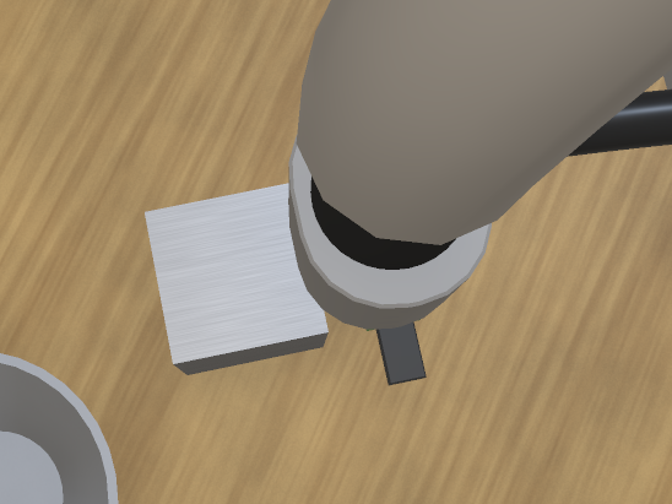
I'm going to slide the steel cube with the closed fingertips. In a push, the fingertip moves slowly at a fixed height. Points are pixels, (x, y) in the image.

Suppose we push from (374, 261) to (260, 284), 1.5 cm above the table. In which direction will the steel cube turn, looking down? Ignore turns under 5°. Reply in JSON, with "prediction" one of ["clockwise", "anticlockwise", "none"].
{"prediction": "none"}
